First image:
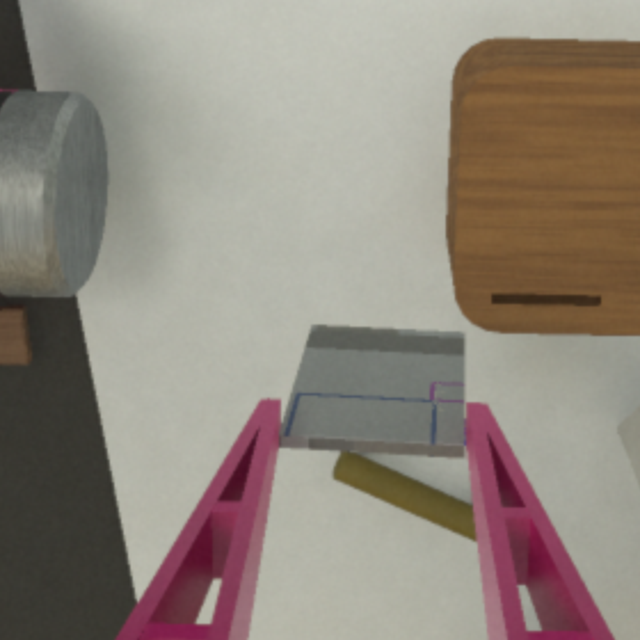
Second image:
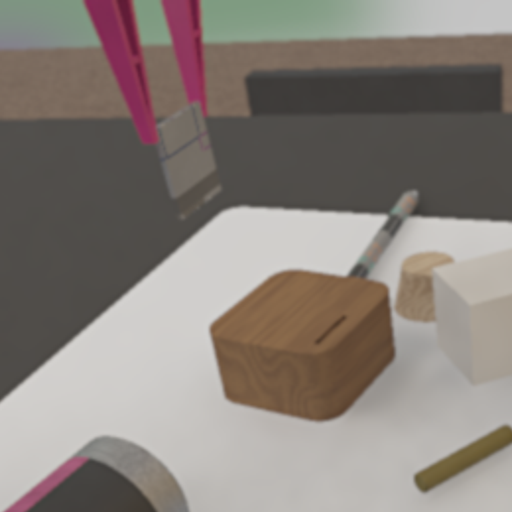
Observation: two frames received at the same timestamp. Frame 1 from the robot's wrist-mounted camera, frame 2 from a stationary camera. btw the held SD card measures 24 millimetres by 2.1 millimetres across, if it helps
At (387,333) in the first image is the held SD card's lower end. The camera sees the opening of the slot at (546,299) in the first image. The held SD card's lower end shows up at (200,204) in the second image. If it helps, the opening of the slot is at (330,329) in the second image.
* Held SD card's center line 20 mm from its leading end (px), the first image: (378,398)
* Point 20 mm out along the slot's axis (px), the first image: (560,340)
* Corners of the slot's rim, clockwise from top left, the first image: (491,293), (601,295), (600,306), (491,303)
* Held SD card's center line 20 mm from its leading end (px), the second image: (185,149)
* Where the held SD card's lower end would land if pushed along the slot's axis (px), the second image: (235,363)
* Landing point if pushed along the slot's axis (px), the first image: (387,197)
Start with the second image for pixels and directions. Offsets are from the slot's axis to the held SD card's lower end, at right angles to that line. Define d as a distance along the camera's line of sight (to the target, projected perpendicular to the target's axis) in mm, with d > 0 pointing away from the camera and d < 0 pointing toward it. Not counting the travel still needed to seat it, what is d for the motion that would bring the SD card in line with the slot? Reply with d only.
14.5
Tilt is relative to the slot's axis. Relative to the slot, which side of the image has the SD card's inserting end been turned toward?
Right
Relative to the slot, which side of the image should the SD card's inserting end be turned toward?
Left
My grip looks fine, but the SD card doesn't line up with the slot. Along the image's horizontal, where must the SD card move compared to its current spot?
To the right of it.
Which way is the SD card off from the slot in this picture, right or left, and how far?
Left, 40.4 mm
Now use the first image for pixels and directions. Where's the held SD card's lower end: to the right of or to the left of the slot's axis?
Left
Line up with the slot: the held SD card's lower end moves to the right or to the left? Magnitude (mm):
Right, 29.9 mm
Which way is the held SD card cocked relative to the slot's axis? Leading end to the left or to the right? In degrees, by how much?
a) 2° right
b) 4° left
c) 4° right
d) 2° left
c
